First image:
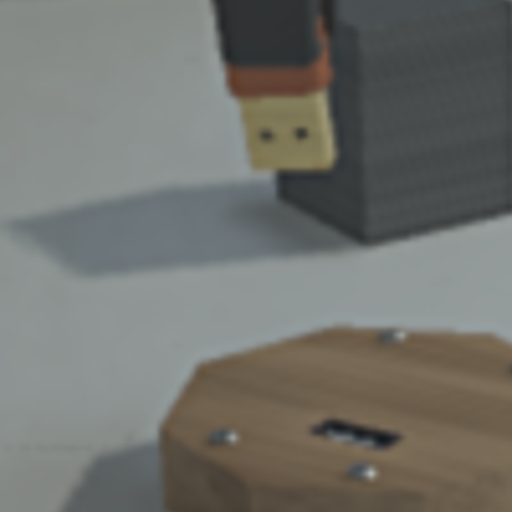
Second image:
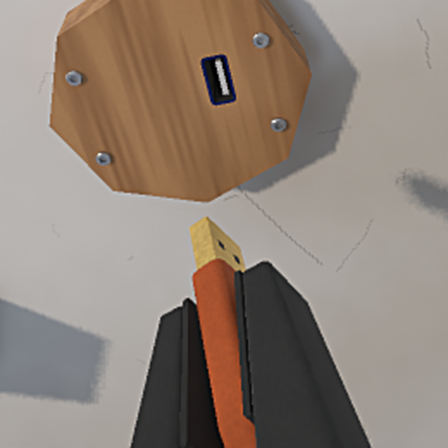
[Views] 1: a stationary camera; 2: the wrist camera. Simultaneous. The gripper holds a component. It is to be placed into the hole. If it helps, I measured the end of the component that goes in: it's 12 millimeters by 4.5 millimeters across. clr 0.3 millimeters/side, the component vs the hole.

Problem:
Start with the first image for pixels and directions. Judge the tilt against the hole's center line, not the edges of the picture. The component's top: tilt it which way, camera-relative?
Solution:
Away from the camera.
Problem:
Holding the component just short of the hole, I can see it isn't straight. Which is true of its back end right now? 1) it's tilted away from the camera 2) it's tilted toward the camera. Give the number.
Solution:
2
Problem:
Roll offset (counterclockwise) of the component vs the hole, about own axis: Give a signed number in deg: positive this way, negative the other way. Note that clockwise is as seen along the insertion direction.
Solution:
24
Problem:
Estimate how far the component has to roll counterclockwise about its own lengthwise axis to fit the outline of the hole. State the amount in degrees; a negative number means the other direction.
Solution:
-24
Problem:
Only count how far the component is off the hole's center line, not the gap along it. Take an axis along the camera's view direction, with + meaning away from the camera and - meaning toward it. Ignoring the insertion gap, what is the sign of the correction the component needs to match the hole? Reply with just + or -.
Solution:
-
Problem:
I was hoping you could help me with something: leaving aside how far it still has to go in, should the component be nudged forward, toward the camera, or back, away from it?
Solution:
forward
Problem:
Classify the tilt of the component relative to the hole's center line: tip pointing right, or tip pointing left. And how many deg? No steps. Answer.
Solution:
right, 6°
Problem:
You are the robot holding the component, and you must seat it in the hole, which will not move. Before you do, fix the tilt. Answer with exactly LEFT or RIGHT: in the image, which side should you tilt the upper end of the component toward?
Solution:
RIGHT
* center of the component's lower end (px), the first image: [292, 163]
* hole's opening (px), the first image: [356, 434]
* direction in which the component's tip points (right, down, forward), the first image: [0.10, 0.81, 0.58]
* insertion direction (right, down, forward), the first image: [0.00, 0.87, 0.49]
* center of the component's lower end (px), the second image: [214, 237]
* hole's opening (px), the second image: [218, 80]
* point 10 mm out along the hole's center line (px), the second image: [220, 102]
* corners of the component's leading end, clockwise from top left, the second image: [188, 226], [206, 214], [240, 246], [222, 258]
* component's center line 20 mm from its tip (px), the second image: [234, 320]
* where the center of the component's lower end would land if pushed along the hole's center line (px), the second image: [210, 125]
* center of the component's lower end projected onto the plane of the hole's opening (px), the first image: [304, 406]
